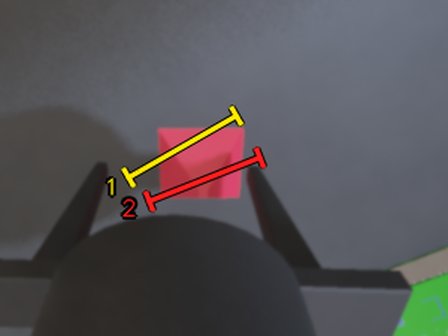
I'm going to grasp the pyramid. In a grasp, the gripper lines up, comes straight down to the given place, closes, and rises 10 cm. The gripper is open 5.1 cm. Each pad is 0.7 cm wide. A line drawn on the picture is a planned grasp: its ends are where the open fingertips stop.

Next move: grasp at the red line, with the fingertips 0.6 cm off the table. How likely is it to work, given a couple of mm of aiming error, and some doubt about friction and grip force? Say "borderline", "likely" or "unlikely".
unlikely
